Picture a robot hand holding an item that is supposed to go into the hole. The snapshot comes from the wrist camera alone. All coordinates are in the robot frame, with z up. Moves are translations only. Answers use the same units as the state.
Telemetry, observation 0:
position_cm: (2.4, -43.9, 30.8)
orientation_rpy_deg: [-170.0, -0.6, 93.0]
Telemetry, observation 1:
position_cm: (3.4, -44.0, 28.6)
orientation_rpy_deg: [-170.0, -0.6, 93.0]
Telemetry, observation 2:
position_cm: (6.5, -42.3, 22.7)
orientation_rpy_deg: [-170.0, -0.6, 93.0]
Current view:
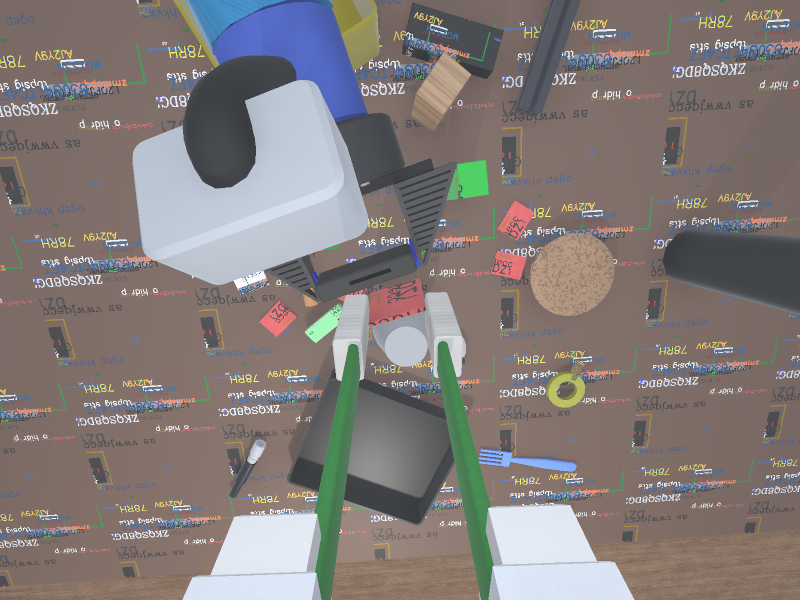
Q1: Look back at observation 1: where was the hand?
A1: (3.4, -44.0, 28.6)
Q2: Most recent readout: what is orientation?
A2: [-170.0, -0.6, 93.0]
